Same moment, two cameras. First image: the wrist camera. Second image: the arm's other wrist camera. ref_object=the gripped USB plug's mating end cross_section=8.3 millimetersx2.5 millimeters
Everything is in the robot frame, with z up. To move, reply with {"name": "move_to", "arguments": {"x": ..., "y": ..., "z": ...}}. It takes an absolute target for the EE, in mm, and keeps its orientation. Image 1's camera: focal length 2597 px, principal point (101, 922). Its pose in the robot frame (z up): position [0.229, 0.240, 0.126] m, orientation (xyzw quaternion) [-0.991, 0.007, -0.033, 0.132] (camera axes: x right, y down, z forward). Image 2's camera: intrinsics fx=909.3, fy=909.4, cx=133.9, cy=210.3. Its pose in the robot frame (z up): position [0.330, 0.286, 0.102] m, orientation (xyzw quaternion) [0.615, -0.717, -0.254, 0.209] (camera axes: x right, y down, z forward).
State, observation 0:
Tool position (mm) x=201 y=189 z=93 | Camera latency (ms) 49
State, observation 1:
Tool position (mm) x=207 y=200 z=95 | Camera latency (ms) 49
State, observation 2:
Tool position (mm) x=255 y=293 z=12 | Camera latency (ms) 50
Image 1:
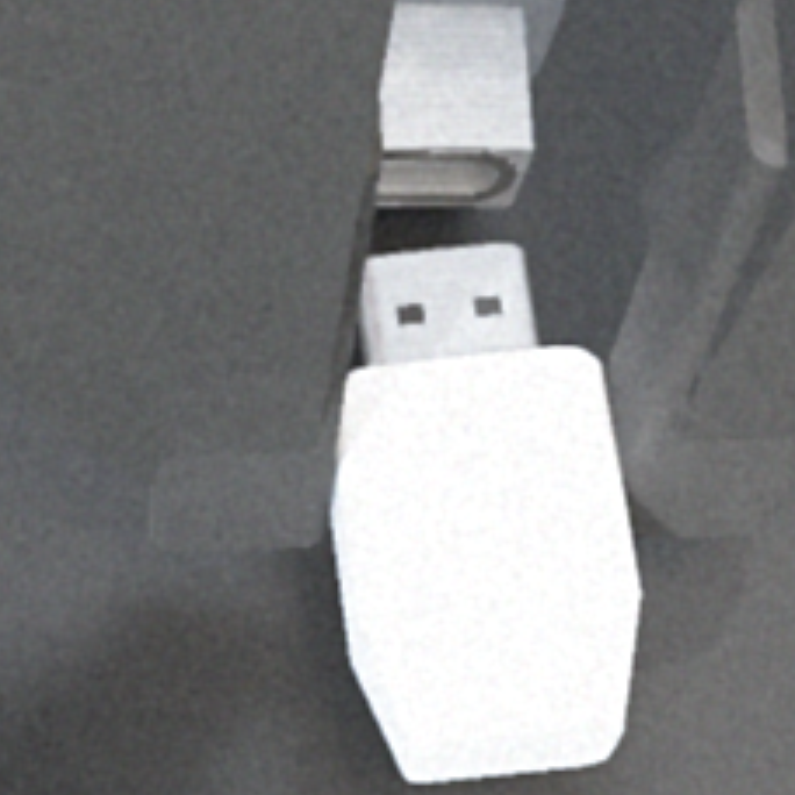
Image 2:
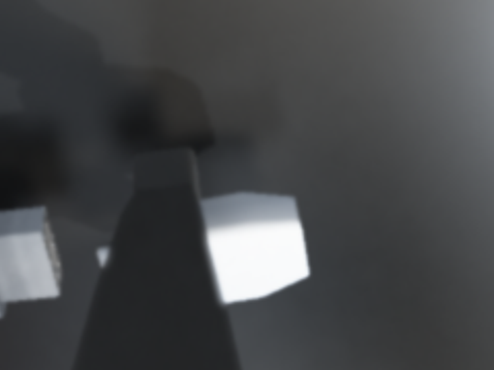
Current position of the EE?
x=255 y=293 z=12
